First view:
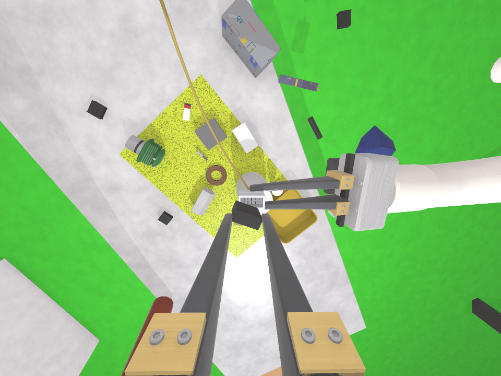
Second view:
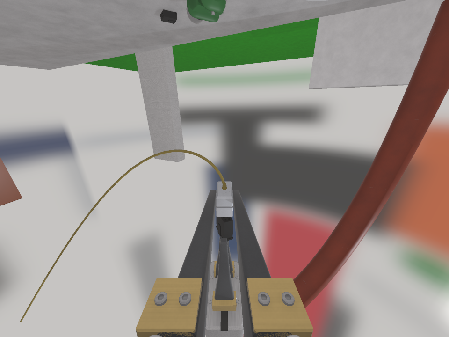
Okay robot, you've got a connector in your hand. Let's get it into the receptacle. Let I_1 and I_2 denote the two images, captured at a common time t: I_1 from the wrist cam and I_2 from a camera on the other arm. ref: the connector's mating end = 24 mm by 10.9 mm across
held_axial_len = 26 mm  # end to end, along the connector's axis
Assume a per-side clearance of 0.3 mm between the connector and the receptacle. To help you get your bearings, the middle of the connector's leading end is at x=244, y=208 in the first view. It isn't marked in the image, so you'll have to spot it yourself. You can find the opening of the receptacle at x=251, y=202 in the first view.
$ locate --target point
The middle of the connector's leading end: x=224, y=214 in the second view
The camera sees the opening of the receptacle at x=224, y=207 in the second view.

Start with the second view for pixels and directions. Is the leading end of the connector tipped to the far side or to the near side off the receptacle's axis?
Far side
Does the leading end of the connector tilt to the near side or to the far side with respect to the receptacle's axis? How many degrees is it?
Far side, 6 degrees
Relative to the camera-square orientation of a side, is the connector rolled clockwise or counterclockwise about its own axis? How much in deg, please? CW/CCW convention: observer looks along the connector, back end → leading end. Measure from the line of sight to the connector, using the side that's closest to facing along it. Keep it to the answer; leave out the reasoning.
Clockwise, 23 degrees
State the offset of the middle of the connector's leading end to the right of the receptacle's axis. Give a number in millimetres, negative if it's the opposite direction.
0
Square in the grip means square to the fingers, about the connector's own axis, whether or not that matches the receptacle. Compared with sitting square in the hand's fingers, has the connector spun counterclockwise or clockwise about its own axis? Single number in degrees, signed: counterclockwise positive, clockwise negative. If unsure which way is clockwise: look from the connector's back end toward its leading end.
-23
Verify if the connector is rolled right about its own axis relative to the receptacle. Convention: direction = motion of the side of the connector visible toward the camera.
Yes
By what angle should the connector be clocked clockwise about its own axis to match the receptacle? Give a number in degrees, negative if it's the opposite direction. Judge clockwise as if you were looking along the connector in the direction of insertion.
-23
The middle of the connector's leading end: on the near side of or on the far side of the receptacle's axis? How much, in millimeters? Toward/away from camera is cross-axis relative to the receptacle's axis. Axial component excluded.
Far side, 7 mm
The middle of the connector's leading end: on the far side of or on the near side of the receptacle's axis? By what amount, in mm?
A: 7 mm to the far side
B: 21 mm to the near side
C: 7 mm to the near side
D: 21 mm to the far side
A
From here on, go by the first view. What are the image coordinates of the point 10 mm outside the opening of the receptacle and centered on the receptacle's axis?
x=251, y=206
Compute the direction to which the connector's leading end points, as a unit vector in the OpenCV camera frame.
[-0.12, -0.27, 0.95]
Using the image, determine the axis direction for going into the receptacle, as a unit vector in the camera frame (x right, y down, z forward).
[-0.01, -0.29, 0.96]
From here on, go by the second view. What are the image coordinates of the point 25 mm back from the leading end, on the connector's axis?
x=224, y=232
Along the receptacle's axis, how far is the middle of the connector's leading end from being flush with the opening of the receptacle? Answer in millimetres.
17 mm
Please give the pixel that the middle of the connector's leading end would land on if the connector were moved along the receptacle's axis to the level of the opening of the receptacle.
x=224, y=202
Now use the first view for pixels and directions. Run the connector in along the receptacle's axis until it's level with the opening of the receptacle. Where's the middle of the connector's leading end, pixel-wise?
x=245, y=202
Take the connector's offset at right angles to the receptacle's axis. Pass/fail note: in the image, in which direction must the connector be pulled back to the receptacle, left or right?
Right
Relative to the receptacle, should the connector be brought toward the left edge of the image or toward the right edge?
It should be brought toward the right edge.
